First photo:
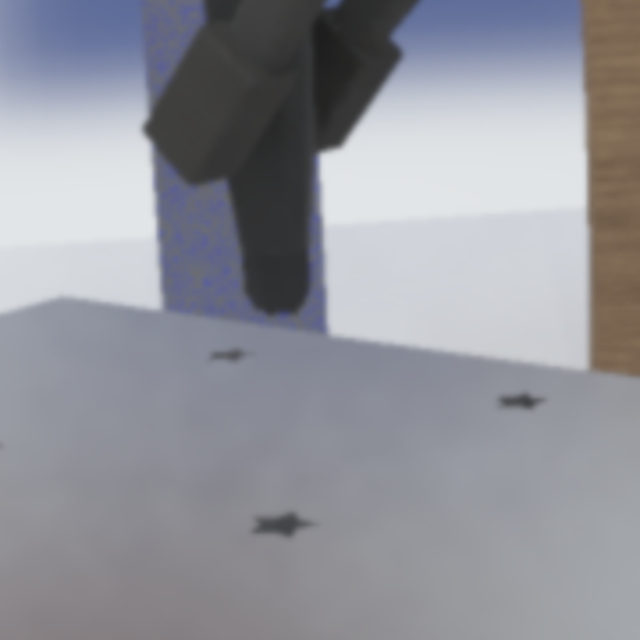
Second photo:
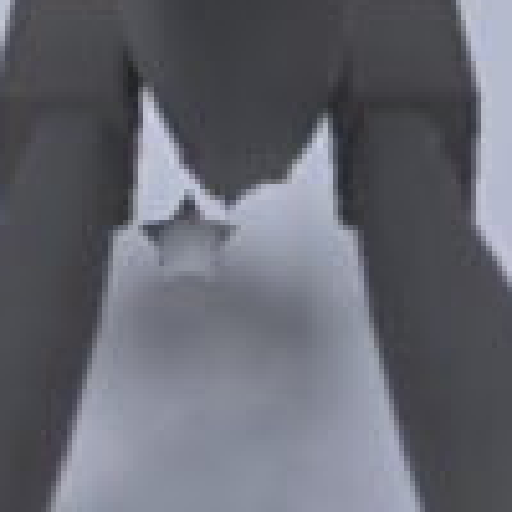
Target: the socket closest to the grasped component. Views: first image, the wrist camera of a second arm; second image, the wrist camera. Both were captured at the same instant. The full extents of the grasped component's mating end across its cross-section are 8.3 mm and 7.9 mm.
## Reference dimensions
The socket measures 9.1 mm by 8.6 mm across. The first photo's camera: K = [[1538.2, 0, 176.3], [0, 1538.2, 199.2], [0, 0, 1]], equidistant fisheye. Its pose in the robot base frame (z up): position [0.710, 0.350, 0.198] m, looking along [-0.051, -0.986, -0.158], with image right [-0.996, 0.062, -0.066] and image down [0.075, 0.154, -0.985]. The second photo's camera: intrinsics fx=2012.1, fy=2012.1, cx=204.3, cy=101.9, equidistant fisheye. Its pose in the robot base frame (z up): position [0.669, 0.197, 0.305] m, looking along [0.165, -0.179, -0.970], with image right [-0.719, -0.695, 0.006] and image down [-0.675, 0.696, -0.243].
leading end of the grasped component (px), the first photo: x=280, y=310
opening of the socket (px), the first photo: x=280, y=524
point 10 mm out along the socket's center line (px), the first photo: x=276, y=448
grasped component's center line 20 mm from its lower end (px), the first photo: x=268, y=146
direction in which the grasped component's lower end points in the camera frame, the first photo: [0.09, 0.98, 0.18]
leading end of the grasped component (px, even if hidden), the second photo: x=237, y=163
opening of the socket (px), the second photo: x=188, y=241
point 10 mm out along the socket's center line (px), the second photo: x=188, y=220
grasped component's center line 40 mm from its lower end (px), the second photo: x=232, y=14
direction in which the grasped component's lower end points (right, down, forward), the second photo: [0.02, 0.24, 0.97]
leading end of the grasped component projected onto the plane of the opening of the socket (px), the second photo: x=230, y=226
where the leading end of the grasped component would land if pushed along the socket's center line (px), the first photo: x=291, y=513
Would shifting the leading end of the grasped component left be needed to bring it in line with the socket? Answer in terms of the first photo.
yes
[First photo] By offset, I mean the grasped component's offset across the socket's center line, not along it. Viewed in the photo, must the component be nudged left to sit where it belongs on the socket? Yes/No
Yes
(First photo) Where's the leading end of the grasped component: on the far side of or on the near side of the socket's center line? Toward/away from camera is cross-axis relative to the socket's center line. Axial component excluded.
far side
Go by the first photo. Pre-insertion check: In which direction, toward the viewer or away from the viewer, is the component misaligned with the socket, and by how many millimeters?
Away from the viewer, 3.8 mm
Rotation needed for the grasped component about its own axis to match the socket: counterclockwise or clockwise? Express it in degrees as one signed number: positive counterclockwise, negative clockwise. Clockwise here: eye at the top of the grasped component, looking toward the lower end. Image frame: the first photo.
-27
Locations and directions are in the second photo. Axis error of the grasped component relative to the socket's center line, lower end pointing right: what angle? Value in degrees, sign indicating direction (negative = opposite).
+2
